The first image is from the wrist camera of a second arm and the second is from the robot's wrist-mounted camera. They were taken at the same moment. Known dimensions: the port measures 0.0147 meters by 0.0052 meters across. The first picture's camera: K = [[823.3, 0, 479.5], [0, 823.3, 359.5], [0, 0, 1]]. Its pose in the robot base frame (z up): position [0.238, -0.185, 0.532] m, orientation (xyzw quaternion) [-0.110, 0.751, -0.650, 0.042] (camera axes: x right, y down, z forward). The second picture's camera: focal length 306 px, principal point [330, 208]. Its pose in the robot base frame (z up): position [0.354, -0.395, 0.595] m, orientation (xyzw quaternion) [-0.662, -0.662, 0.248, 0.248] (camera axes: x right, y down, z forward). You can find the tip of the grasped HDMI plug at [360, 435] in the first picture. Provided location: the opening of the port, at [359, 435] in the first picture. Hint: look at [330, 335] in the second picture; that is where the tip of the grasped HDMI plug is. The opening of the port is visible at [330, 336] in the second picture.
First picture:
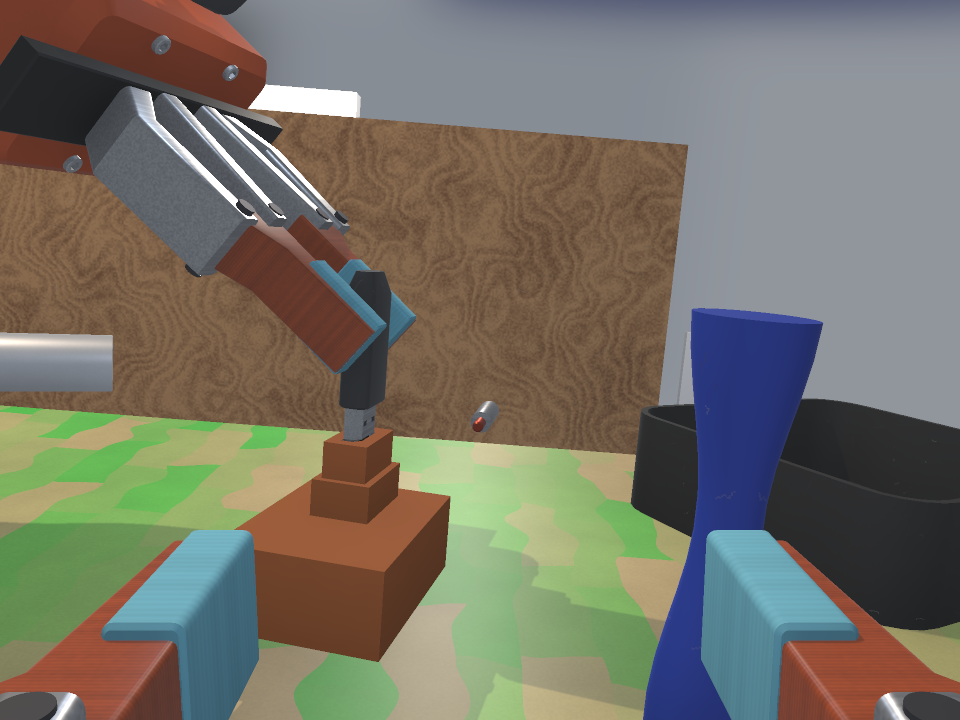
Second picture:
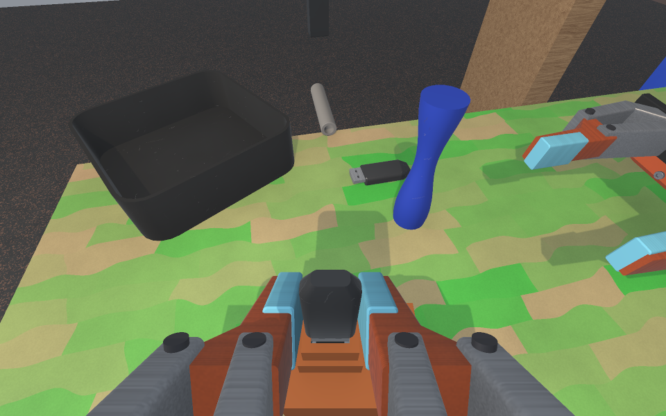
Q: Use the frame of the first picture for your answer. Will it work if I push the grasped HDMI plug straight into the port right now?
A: Yes. It's lined up and straight, so guide it straight in.

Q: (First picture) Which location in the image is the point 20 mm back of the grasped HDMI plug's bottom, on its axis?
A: [364, 363]

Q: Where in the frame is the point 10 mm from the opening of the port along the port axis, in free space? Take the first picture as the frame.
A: [362, 400]

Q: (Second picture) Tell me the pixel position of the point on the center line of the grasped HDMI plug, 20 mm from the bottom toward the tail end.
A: [330, 314]

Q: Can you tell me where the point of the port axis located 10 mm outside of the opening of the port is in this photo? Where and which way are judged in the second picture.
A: [330, 326]

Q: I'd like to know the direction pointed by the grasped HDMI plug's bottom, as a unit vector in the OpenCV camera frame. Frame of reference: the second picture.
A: [0.00, 0.66, 0.75]

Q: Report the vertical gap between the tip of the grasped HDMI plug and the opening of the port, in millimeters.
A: 0.2

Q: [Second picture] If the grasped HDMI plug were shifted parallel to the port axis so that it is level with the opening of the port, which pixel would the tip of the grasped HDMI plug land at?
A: [330, 335]

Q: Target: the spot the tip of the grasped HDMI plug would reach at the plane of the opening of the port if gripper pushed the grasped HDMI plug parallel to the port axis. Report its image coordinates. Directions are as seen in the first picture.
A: [360, 435]
